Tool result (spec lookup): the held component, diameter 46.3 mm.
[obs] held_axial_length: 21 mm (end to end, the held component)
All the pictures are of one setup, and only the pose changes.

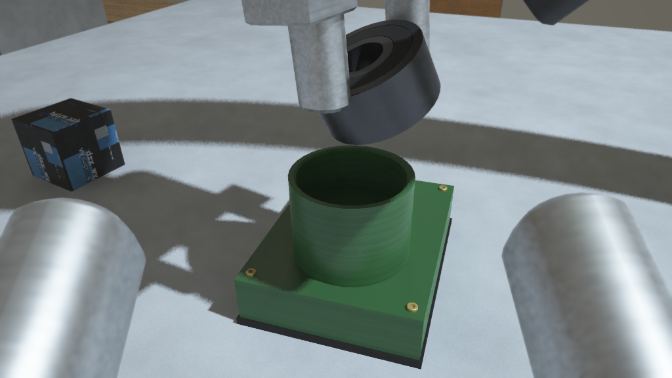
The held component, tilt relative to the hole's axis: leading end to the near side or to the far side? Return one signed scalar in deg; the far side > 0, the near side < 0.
13

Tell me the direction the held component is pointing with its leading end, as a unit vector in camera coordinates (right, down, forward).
[0.42, 0.67, 0.62]

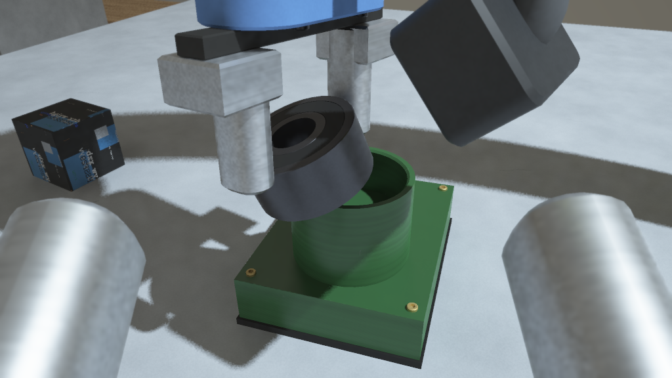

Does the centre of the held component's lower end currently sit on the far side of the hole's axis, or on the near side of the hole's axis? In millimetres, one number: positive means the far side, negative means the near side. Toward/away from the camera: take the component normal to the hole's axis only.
-17.4

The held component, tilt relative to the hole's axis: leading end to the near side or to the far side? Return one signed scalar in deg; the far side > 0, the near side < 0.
7

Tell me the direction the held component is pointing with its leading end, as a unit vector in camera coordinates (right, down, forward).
[0.35, 0.73, 0.59]

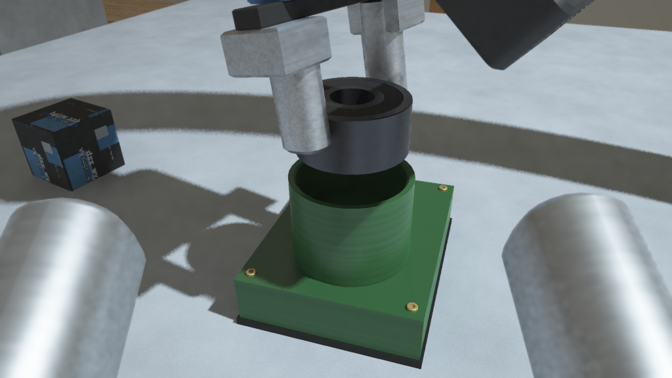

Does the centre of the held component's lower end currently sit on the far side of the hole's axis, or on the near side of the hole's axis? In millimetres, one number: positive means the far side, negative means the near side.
-0.1

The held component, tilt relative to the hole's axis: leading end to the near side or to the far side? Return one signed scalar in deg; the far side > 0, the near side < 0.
0

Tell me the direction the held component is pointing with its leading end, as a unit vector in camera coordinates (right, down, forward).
[0.01, 0.85, 0.52]

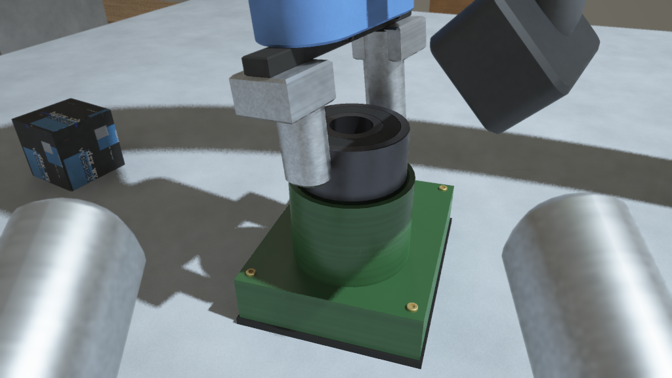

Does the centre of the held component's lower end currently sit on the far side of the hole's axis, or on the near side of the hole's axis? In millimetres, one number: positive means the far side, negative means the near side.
0.0

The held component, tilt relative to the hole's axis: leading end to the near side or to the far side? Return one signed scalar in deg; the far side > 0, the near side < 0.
0

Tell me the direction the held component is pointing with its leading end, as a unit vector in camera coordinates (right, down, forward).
[0.01, 0.85, 0.52]

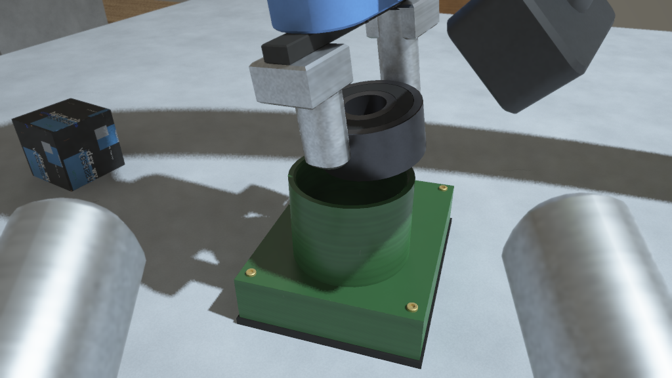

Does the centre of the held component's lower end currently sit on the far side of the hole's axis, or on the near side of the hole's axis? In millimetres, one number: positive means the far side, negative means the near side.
9.6

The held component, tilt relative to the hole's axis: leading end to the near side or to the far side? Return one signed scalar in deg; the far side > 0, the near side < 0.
5

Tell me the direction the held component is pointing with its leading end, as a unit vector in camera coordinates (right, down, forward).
[0.17, 0.80, 0.58]

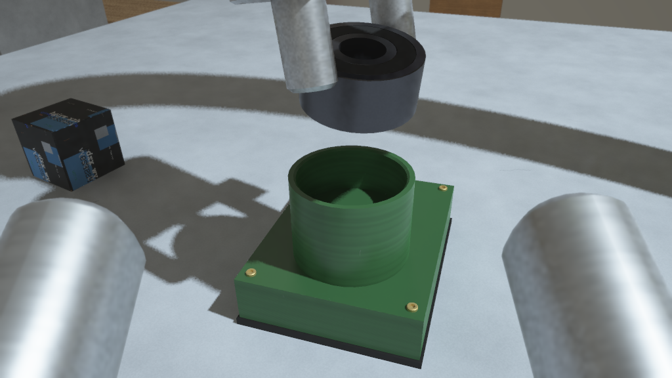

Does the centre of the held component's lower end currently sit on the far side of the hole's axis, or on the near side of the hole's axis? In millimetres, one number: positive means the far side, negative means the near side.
3.9

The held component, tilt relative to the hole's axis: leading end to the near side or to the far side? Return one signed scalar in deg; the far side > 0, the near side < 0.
10

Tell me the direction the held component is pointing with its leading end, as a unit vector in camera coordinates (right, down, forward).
[-0.05, 0.74, 0.67]

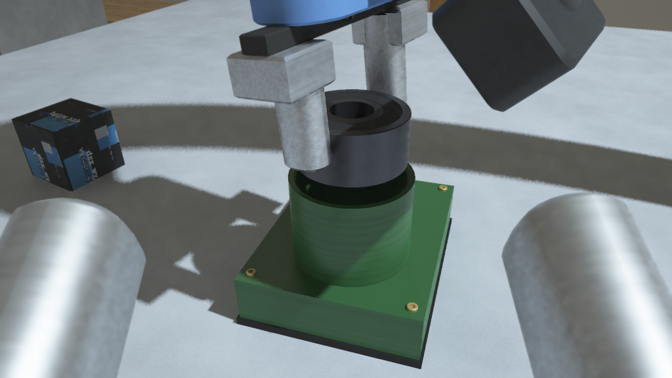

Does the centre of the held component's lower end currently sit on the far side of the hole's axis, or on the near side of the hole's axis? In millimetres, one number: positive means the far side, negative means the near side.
0.0

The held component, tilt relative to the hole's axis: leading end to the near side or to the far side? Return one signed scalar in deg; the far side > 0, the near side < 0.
0

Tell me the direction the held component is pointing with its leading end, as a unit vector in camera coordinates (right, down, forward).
[0.01, 0.85, 0.52]

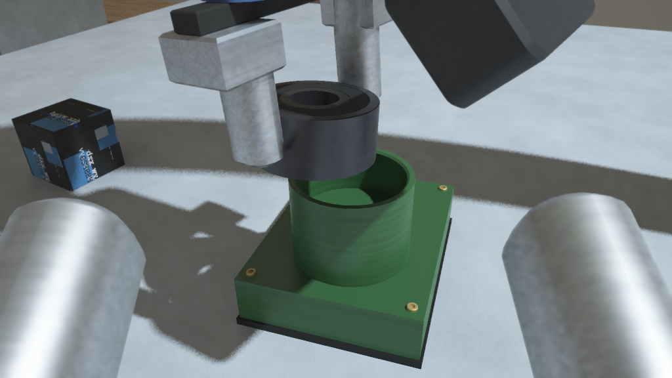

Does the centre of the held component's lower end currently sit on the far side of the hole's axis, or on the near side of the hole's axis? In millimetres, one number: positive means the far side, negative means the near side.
-15.3

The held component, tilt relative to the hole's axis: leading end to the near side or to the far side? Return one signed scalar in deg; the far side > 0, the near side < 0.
-4

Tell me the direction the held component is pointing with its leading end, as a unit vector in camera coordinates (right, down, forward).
[-0.03, 0.89, 0.46]
